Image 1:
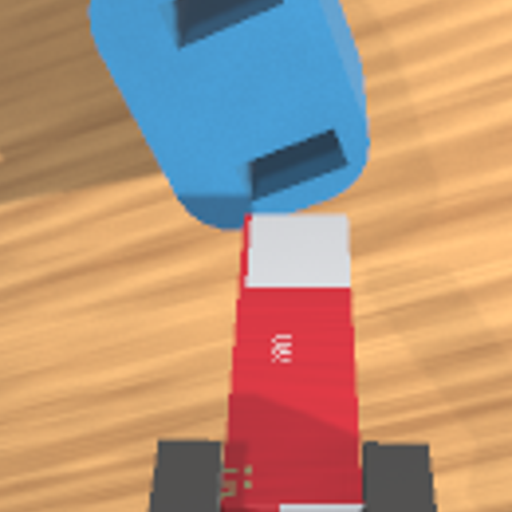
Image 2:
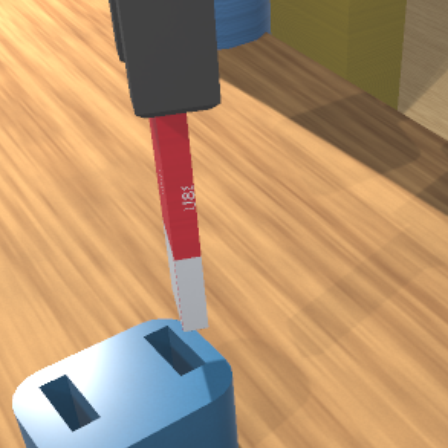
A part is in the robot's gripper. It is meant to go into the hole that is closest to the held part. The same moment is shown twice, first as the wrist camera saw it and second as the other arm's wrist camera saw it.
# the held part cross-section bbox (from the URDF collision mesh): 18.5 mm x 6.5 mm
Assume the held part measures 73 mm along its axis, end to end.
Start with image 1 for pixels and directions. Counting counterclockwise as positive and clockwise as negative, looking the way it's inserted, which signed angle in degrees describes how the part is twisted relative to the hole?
-22°
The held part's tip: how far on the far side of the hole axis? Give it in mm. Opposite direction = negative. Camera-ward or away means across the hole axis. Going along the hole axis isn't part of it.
5.8
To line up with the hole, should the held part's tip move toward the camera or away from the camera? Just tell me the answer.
Toward
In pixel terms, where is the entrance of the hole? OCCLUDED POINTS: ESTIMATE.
[291, 166]
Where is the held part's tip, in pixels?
[295, 229]
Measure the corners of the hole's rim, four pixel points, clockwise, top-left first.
[233, 167], [334, 128], [348, 165], [250, 202]
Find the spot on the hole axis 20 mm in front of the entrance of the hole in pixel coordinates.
[290, 222]
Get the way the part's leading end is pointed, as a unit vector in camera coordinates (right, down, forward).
[0.05, -0.70, 0.71]
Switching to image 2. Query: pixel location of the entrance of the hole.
[174, 349]
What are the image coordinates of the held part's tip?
[190, 309]
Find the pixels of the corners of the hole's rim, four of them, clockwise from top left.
[143, 336], [167, 325], [206, 363], [181, 376]
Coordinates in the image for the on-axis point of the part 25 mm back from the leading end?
[180, 230]
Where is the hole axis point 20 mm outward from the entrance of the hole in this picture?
[165, 292]
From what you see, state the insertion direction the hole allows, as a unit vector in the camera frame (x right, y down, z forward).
[0.03, 0.75, 0.67]
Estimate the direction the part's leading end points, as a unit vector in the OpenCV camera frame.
[0.03, 0.75, 0.67]
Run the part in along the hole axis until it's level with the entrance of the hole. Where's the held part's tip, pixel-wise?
[194, 343]
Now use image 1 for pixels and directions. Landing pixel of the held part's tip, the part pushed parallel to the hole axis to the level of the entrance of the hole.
[295, 194]
